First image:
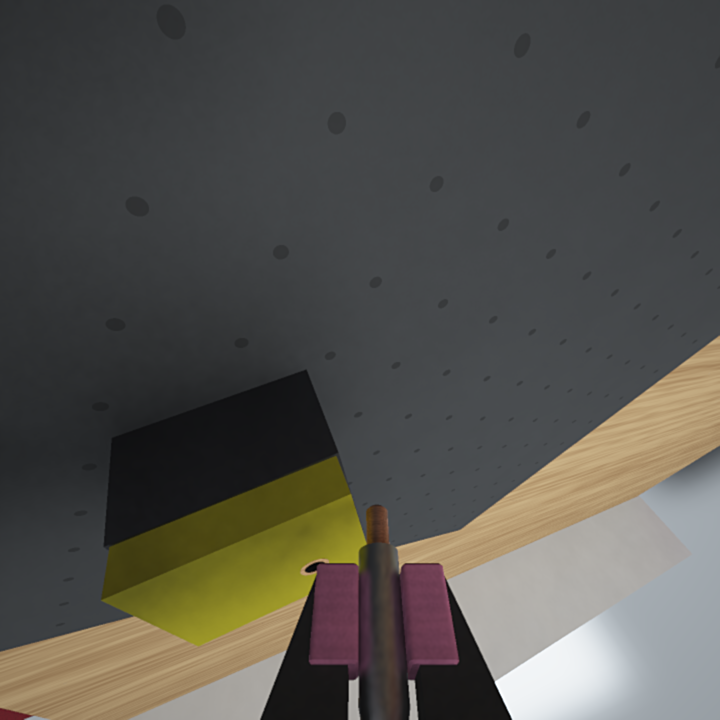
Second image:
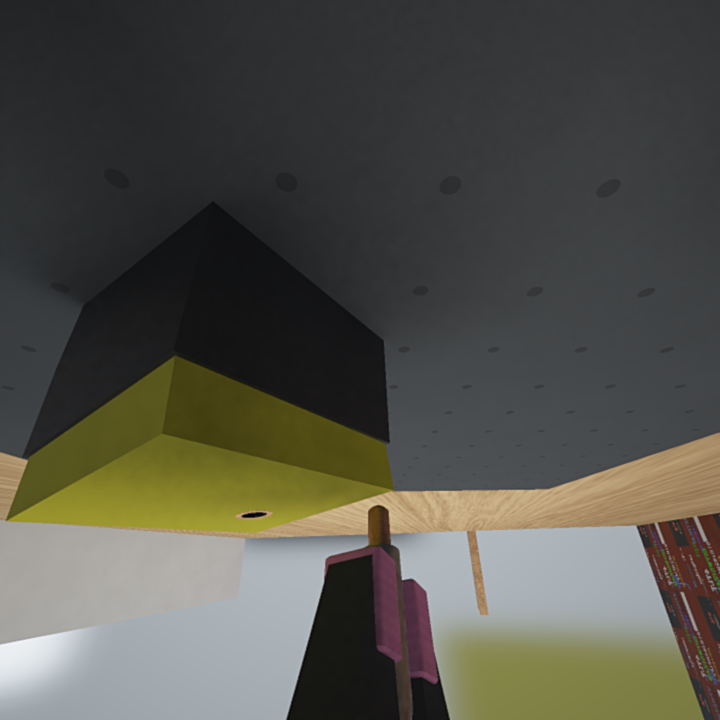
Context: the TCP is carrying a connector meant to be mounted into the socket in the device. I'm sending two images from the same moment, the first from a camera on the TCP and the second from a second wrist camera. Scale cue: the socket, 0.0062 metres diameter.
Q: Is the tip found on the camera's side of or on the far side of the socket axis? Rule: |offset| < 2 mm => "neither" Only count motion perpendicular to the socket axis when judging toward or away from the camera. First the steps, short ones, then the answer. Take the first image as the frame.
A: The first image: tip at [376, 508], socket at [314, 567]
The second image: tip at [378, 509], socket at [254, 514]
Let g be the gap along the axis, d the offset away from the first image's camera, and s the offset to the right in the first image
s ≈ 21.0 mm
In the first image it looks -7.4 mm out along the axis: 0.93 g + 0.37 d - 0.03 s = -7.4
In the second image it looks 31.2 mm across the axis (right is positive): -0.68 d + 0.73 s = 31.2
Solving: g = 2.0 mm, d = -23.3 mm
Final answer: Camera's side

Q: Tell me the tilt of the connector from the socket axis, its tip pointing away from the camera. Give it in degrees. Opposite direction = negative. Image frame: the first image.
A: 4

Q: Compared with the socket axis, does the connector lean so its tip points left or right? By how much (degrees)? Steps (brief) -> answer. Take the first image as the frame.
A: Tip at [376, 508]
30 mm back along its center line: [382, 652]
If it were straight, that would be at [433, 641]
The difference has a component of 52.9 px left
At about 5.14 px/mm, that's 52.9 / 5.14 = 10.3 mm
Its tail end leans asin(10.3 / 30) = 20° that way, so its tip points right
Final answer: 20 degrees right
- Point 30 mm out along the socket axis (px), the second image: [251, 672]
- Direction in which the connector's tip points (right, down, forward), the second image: [0.00, -0.61, 0.79]
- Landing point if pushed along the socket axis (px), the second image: [376, 501]
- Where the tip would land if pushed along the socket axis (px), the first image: [373, 501]

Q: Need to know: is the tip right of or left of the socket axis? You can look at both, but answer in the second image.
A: Right

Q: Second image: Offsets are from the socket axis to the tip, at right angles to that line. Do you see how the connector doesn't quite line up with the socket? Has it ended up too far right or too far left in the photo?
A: It's ended up too far right.
